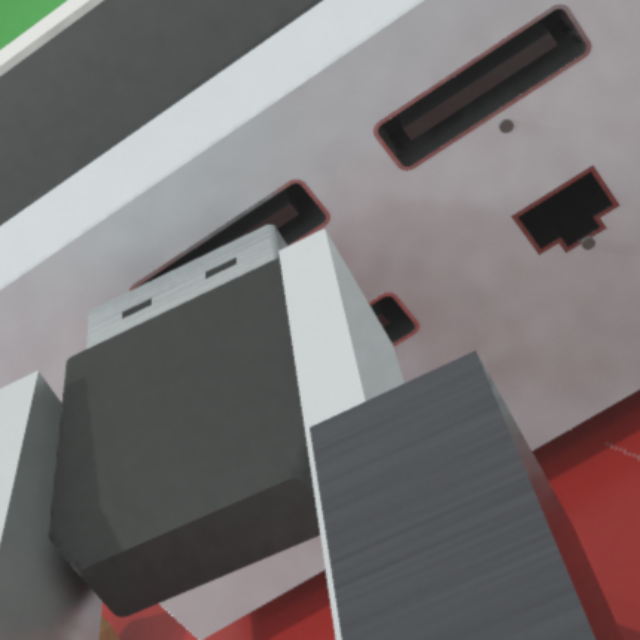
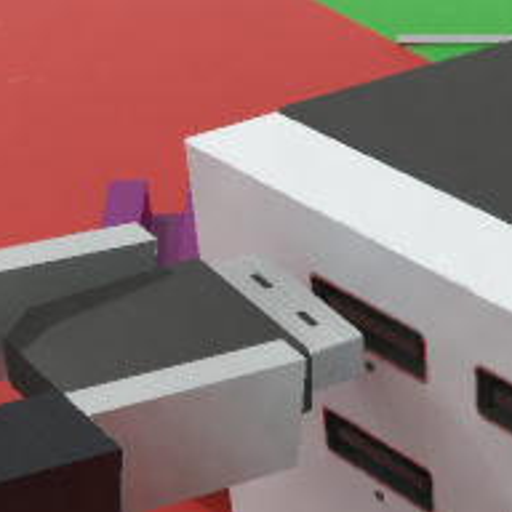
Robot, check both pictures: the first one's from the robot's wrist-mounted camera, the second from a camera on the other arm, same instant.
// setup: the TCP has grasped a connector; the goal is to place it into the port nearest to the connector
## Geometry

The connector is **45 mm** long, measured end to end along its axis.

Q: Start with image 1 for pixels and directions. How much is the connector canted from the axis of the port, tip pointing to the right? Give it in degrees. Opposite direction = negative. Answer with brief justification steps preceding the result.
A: Tip at (191, 287)
30 mm back along its center line: (200, 443)
If it were straight, that would be at (207, 438)
The difference has a component of 8.2 px to the left
At about 8.81 px/mm, that's 8.2 / 8.81 = 0.9 mm
Its rear end leans asin(0.9 / 30) = 2° that way, so its tip points to the right
Answer: 2
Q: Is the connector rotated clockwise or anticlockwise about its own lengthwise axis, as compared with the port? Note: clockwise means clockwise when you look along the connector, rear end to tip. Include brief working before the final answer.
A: Across its tip, its midline runs from (101, 330) to (285, 242)
Matched to the port, that would run from (108, 339) to (278, 232)
So it's rolled about 7° clockwise
Answer: clockwise
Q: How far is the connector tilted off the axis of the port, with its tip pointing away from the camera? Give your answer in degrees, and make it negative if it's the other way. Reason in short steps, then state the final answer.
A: If it were straight, the connector would be seen about 35° from end-on
It's seen about 36° from end-on
Its rear end leans 36 - 35 = 1° further from the camera, so its tip points nearer to the camera
Answer: -1
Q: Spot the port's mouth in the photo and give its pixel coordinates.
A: (228, 255)
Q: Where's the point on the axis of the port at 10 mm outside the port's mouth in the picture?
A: (235, 295)
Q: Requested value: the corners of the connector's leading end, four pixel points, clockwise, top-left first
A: (86, 311), (272, 221), (298, 262), (115, 349)
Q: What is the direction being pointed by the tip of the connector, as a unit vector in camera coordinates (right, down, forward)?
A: [-0.03, -0.45, 0.89]
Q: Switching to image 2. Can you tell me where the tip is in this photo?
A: (311, 312)
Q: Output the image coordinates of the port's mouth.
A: (367, 327)
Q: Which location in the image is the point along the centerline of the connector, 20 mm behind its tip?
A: (200, 349)
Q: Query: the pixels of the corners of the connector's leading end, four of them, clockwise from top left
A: (260, 249), (364, 333), (364, 376), (261, 291)
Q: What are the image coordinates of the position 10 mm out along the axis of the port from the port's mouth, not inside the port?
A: (315, 346)
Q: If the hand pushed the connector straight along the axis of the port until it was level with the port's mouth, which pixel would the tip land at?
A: (348, 298)
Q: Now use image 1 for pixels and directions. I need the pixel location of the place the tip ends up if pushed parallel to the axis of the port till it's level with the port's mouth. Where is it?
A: (188, 258)
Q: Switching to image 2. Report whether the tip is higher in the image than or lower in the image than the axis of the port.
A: higher
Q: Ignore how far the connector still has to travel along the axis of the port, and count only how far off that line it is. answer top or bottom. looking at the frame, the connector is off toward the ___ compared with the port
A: top
